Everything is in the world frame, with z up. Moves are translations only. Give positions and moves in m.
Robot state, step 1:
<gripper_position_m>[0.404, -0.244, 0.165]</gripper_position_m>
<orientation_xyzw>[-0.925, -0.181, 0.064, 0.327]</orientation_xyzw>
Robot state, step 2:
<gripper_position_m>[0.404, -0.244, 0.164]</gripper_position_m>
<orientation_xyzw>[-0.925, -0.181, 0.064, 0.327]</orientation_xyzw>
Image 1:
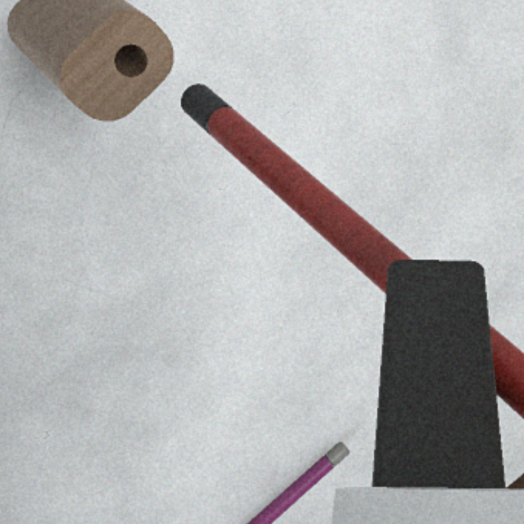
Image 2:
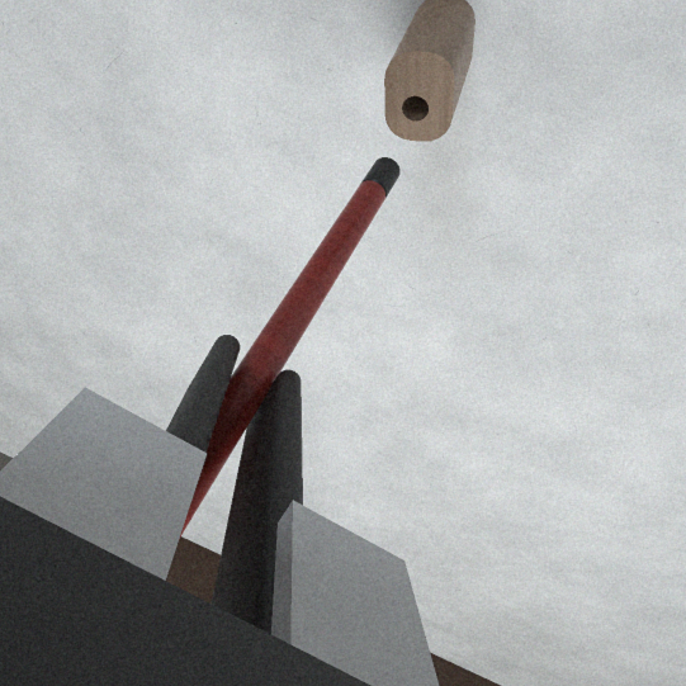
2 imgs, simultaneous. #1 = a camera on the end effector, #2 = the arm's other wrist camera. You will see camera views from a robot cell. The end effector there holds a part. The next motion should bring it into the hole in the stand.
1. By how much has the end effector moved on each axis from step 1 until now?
[0.000, 0.000, -0.001]
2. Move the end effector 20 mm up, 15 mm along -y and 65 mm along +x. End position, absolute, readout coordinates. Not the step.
[0.469, -0.259, 0.184]
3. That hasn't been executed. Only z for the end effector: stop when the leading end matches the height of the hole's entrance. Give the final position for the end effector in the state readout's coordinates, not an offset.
[0.404, -0.244, 0.133]
